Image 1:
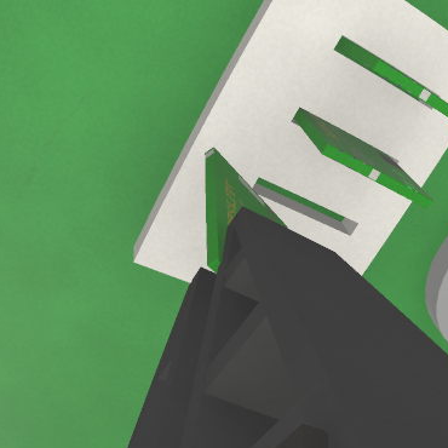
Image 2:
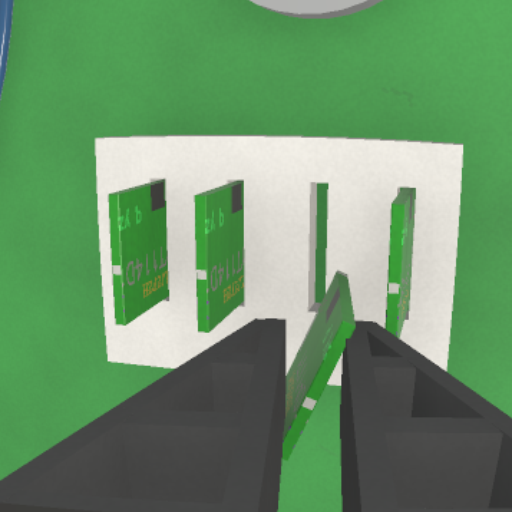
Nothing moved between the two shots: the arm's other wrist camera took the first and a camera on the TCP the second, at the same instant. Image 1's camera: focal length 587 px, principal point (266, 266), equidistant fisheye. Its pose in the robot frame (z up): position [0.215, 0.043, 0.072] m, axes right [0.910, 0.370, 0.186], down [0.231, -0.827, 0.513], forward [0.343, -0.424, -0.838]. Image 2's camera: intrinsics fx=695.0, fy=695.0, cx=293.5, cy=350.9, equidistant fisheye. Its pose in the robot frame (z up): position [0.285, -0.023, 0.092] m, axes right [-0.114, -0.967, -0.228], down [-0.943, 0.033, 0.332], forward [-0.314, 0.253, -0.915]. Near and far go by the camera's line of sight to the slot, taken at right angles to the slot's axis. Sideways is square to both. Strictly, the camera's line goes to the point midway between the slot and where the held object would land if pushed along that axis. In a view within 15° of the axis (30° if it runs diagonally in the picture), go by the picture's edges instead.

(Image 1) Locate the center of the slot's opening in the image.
(306, 207)
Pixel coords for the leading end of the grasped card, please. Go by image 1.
(248, 190)
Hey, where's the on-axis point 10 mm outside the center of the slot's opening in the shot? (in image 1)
(319, 229)
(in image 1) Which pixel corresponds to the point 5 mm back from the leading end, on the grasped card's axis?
(250, 205)
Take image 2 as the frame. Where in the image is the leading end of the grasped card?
(315, 327)
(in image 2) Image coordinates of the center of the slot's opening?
(317, 248)
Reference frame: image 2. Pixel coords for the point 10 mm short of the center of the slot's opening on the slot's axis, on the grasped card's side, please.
(306, 259)
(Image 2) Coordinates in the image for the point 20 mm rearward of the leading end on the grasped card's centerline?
(314, 365)
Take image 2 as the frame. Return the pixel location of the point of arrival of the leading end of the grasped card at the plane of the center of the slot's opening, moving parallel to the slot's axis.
(319, 321)
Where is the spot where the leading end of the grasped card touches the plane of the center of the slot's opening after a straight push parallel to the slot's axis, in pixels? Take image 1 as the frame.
(245, 183)
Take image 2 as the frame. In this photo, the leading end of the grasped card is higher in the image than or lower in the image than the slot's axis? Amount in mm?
14.5 mm lower
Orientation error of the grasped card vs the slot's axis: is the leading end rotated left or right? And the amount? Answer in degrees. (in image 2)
11° left
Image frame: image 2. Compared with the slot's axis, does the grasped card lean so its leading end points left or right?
Left
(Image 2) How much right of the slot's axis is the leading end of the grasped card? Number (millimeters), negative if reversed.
+0.4
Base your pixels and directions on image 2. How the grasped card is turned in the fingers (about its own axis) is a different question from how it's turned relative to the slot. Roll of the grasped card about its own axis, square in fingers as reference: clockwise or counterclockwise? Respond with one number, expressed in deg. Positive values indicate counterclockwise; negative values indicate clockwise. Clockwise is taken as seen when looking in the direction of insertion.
-23
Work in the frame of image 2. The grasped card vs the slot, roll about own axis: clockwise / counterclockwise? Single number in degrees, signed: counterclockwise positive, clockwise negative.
-23
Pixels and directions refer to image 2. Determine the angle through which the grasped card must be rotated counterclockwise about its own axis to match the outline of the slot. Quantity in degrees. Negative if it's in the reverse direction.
+23
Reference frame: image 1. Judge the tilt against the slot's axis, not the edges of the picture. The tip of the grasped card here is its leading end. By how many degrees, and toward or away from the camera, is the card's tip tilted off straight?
7 degrees, toward the camera.
